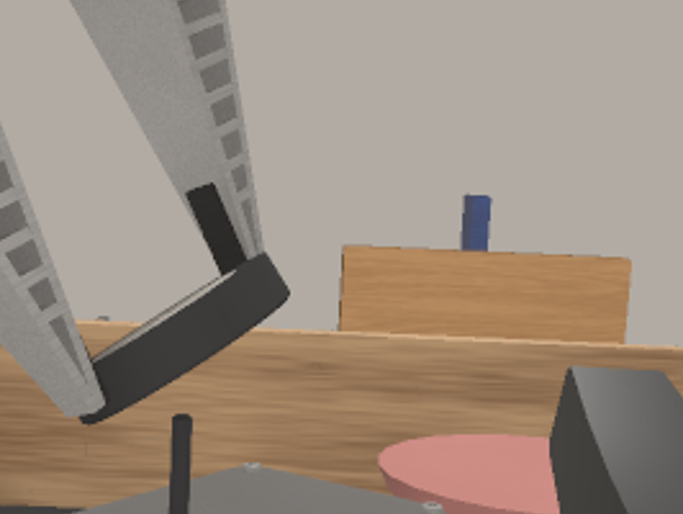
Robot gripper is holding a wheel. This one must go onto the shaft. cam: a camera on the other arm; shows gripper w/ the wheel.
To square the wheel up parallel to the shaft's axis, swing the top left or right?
Right

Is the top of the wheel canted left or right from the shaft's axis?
Left

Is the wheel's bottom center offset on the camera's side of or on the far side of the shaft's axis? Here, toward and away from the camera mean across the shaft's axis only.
Camera's side

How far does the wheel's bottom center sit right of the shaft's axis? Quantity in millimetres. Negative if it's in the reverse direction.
+0.8

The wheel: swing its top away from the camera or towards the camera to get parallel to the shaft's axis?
Towards

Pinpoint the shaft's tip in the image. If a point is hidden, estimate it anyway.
x=182, y=414

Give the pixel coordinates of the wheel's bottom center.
x=188, y=359

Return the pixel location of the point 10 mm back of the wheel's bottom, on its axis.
x=162, y=318

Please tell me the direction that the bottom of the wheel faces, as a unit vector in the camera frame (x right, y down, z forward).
[0.53, 0.84, 0.09]

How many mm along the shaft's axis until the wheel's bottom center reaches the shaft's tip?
14.2 mm

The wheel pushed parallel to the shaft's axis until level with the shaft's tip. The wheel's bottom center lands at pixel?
x=185, y=425

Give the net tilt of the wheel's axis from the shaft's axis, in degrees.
34.7 degrees
